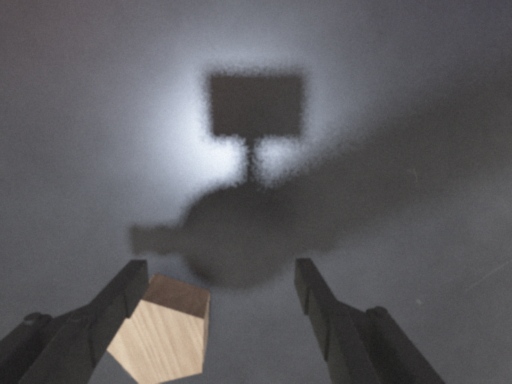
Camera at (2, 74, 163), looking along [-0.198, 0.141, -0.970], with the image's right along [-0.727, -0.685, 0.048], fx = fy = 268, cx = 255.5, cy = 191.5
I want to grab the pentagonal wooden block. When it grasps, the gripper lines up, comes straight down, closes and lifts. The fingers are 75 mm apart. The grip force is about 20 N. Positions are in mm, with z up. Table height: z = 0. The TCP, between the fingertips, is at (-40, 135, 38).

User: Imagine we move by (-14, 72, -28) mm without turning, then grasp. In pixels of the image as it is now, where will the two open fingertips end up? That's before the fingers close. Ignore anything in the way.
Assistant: (111, 337) and (225, 334)

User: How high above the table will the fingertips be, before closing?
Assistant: 10 mm

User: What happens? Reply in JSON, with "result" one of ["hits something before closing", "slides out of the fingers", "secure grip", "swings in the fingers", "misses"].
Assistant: {"result": "secure grip"}

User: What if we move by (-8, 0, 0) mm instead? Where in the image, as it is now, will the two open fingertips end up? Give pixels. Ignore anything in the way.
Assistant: (161, 282) and (305, 280)

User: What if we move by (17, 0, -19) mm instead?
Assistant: (134, 236) and (267, 236)

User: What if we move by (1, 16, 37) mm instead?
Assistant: (86, 350) and (282, 345)

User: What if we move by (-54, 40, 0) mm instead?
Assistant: (180, 376) and (310, 372)

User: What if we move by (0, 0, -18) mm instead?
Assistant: (159, 256) and (289, 255)
